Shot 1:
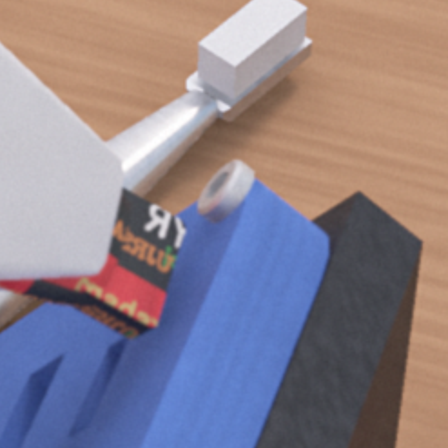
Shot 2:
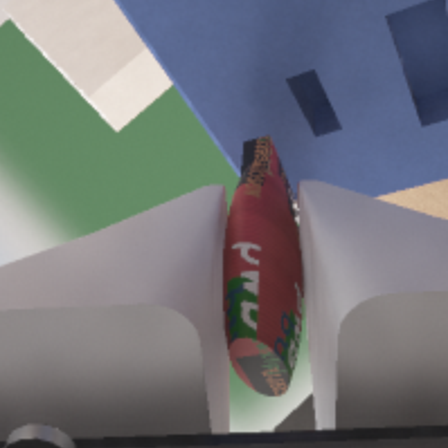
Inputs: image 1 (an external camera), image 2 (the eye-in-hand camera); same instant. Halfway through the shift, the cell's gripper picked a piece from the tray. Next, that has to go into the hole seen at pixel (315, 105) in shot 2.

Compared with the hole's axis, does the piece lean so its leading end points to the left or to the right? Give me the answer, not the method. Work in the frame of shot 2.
right

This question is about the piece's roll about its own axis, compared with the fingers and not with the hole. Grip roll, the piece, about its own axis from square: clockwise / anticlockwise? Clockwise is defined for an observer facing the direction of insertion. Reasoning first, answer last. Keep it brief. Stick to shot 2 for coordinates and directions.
Across its leading end, its midline runs from (257, 169) to (281, 164)
Square in the fingers, that would run from (257, 167) to (282, 166)
So it's rolled about 17° anticlockwise
Answer: anticlockwise

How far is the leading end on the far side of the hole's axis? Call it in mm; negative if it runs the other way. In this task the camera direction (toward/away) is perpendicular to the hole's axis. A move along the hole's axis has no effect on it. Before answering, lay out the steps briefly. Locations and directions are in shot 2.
Shot 2: leading end at (269, 166), hole at (315, 105)
Shot 1: leading end at (160, 282), hole at (99, 385)
Let g be the gap along the axis, d the offset away from shot 2's camera, and s the offset to the right in shot 2
s ≈ -7.2 mm
In shot 2 it looks 8.8 mm out along the axis: 0.68 g + 0.73 d + 0.04 s = 8.8
In shot 1 it looks -11.8 mm across the axis (down is positive): -0.96 d + 0.29 s = -11.8
Solving: g = 2.5 mm, d = 10.1 mm
Answer: 10.1

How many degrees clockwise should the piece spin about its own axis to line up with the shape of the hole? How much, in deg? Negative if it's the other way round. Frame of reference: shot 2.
-5

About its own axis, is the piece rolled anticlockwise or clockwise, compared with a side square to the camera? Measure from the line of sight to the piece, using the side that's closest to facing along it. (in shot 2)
anticlockwise

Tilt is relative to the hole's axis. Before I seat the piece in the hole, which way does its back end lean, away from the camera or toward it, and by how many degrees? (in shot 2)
Toward the camera, by 9 degrees.

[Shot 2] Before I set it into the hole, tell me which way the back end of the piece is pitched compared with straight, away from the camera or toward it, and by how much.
Toward the camera by 9°
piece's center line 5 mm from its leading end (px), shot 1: (119, 258)
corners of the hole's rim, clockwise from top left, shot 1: (108, 346), (132, 331), (89, 426), (65, 441)
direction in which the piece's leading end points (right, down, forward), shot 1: [0.83, 0.48, 0.30]
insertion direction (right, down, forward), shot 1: [0.77, 0.60, 0.22]
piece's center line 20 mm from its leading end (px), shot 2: (265, 262)
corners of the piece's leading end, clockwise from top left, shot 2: (245, 141), (269, 135), (292, 191), (269, 196)
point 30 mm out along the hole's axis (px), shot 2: (328, 281)
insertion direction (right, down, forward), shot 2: [0.02, -0.80, 0.60]
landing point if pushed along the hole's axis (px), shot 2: (269, 155)
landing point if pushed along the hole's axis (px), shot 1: (180, 297)

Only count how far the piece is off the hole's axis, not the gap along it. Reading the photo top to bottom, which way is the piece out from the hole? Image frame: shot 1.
Toward the top

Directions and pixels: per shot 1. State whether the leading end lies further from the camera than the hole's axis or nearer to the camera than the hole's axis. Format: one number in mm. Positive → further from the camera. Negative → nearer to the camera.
-3.6

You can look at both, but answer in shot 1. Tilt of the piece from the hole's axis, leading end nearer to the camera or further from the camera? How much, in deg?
5° further

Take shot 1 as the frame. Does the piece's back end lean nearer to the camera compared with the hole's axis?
yes
